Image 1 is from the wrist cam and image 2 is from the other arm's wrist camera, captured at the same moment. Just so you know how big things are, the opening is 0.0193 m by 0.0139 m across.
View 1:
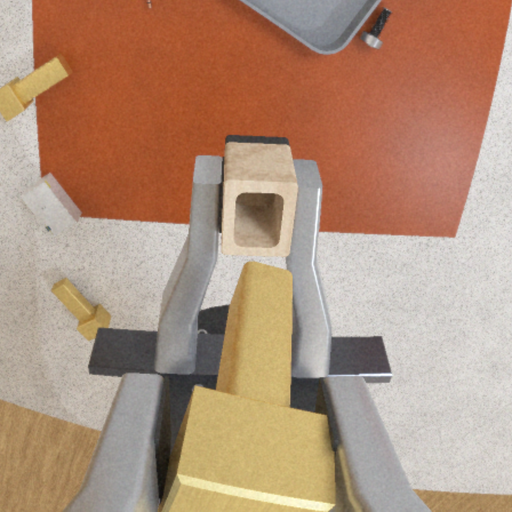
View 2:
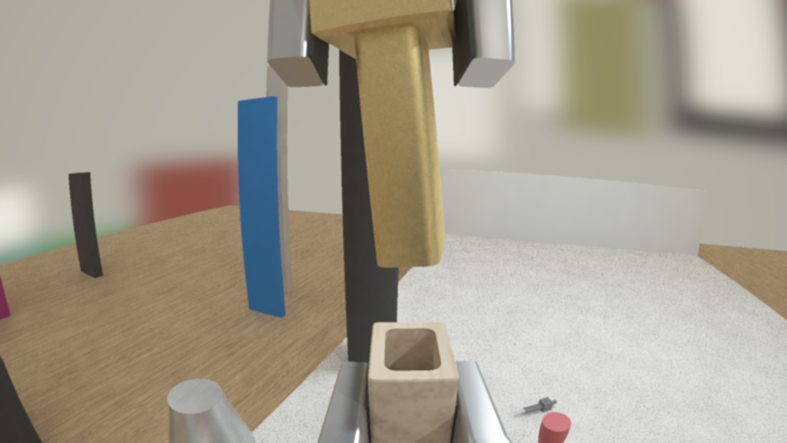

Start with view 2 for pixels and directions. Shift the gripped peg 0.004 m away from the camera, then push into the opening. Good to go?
No. Tilt the gripped peg's tail end 5.6° right and 2.1° towards the camera, pivoting on its tip. Turn it 12.0° counterclockwise, as seen from its tail end. Then make that move, and slide it straight in.
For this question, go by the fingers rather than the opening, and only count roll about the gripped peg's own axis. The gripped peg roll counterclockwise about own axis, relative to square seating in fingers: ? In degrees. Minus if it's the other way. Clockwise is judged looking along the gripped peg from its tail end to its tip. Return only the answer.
-13.2
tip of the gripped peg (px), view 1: (260, 292)
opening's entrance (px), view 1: (258, 221)
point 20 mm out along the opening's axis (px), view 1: (260, 263)
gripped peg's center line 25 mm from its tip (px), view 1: (253, 363)
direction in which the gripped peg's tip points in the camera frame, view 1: [0.11, -0.46, 0.88]
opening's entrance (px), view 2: (411, 347)
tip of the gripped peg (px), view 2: (413, 252)
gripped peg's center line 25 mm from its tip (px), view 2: (403, 136)
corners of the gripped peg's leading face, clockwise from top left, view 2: (394, 241), (445, 239), (438, 266), (375, 267)
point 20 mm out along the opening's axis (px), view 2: (413, 277)
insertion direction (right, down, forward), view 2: [0.00, 0.97, 0.26]
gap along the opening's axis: 0.027 m
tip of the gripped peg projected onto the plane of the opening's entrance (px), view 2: (411, 355)
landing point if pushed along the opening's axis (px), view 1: (256, 230)
